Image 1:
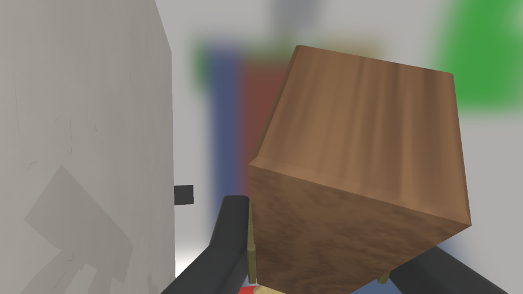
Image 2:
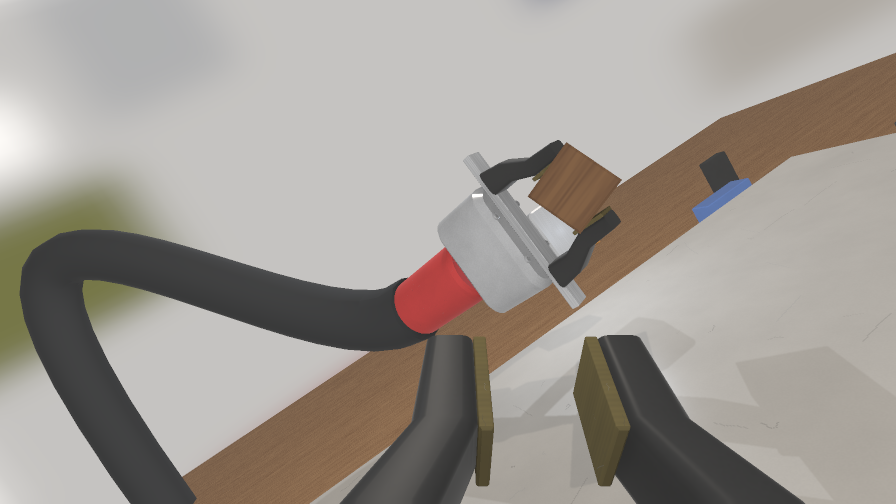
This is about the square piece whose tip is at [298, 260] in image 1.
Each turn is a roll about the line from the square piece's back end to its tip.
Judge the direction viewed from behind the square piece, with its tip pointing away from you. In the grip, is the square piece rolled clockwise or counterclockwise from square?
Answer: Clockwise
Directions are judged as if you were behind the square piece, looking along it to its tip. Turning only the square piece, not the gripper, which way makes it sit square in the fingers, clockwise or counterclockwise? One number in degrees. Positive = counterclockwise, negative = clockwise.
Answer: 18
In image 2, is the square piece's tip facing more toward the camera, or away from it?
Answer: Toward
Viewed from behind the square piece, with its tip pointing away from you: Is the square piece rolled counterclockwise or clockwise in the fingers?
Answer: Clockwise
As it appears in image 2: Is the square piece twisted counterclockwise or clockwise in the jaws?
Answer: Counterclockwise
